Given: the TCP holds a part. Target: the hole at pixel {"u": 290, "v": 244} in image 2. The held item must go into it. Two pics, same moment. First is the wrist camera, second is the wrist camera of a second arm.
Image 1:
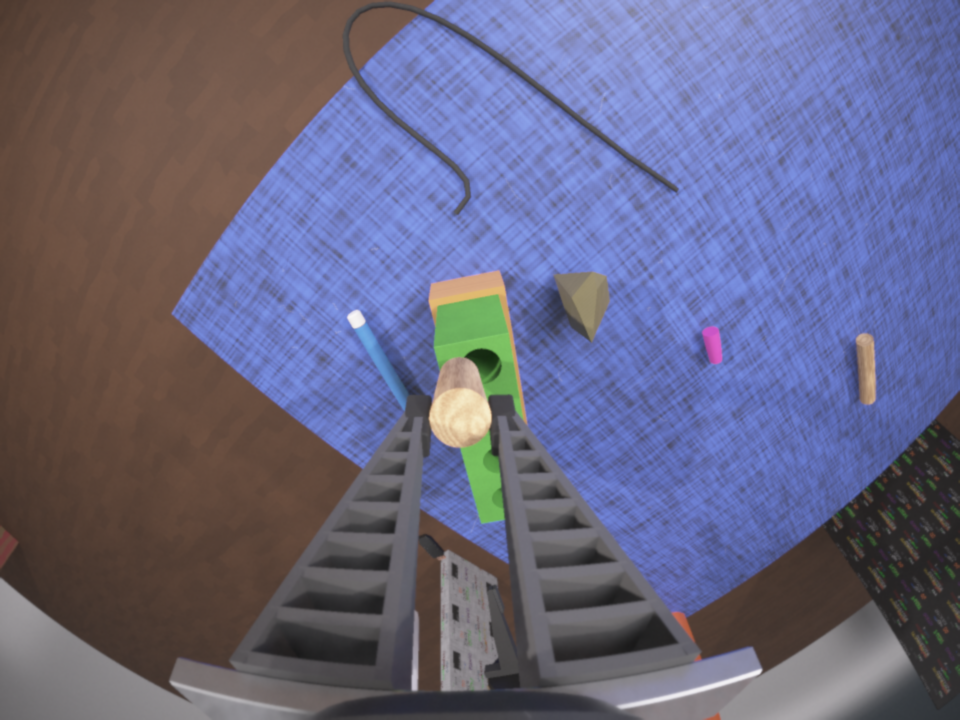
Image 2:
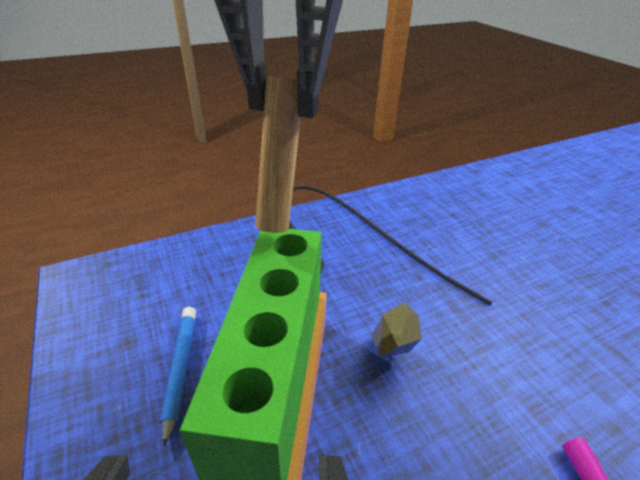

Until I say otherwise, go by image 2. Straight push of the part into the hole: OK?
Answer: Not yet. Swing the part's tail end 8.0° left and 18.7° toward the camera, pivoting on its tip. Shift the part 10 mm right and 4 mm toward the camera. Then slide it straight in.
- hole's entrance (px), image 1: (481, 366)
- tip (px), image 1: (459, 376)
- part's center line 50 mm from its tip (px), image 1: (459, 399)
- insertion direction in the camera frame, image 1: [-0.05, -0.46, 0.89]
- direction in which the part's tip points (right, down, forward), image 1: [-0.05, -0.12, 0.99]
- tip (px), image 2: (271, 227)
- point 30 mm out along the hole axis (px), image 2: (289, 200)
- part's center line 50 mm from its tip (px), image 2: (280, 136)
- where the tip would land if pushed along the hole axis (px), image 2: (272, 240)
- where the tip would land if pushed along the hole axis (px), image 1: (458, 367)

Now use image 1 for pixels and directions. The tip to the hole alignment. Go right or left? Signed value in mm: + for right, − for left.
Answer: 11

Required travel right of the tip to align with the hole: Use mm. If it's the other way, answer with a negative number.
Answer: 11
